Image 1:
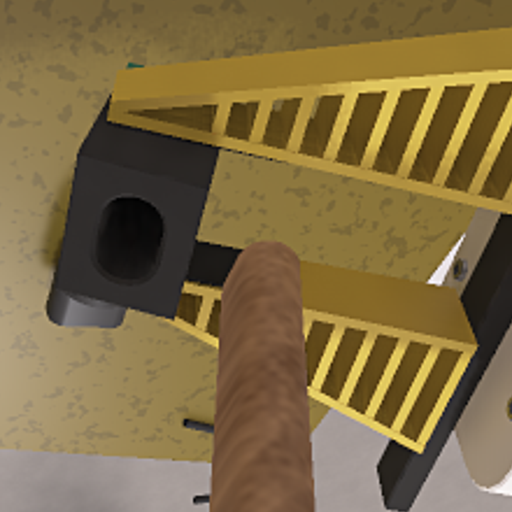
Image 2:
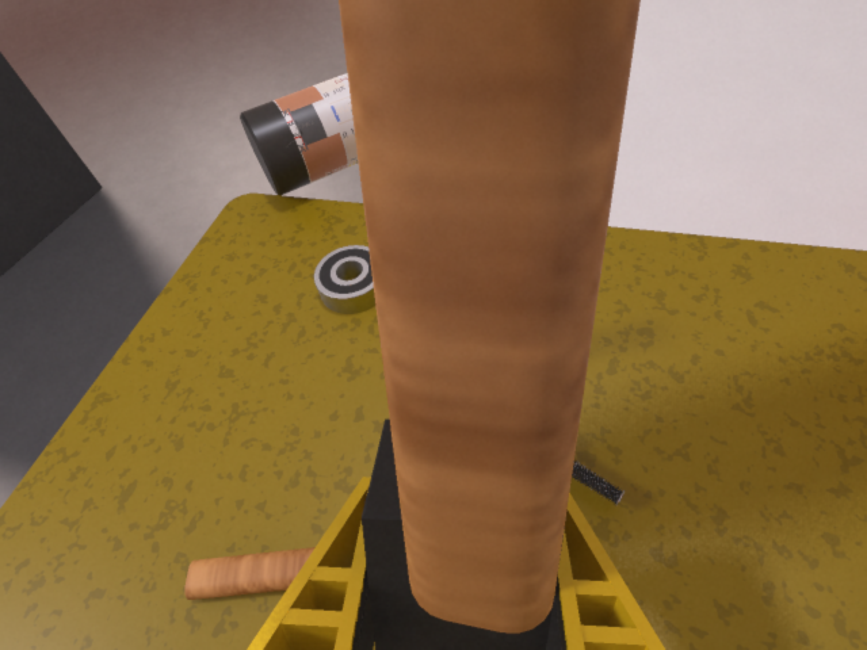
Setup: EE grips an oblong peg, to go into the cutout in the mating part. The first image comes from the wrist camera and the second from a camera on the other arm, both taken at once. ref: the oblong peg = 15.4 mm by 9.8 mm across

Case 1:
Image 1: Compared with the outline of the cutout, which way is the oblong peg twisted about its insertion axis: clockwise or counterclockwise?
It's twisted clockwise.
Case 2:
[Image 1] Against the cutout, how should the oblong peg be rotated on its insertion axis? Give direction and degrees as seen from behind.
Anticlockwise 10°
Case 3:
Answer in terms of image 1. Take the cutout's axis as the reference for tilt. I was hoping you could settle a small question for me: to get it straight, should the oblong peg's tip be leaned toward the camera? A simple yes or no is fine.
No
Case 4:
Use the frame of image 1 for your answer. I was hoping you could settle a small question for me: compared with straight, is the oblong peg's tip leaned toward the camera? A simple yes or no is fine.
Yes
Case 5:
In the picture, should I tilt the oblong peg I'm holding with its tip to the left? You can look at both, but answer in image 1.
No
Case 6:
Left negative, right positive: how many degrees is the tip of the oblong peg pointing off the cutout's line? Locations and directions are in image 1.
-5°
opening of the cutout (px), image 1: [128, 241]
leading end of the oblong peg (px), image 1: [260, 280]
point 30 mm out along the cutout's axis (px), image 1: [83, 356]
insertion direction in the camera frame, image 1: [0.12, -0.54, 0.83]
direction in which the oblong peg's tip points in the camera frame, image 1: [0.05, -0.59, 0.81]
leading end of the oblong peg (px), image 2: [480, 579]
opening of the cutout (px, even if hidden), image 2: [463, 464]
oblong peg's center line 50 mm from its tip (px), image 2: [484, 52]
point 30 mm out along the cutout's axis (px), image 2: [467, 276]
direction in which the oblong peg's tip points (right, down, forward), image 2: [0.05, 0.84, 0.54]
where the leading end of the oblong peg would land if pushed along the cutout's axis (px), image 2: [479, 604]
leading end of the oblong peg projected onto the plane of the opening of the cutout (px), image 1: [262, 266]
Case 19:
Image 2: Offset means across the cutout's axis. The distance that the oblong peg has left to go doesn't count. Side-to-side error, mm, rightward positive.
2.6 mm
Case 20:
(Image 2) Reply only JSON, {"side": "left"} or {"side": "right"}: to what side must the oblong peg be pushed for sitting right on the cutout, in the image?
{"side": "left"}
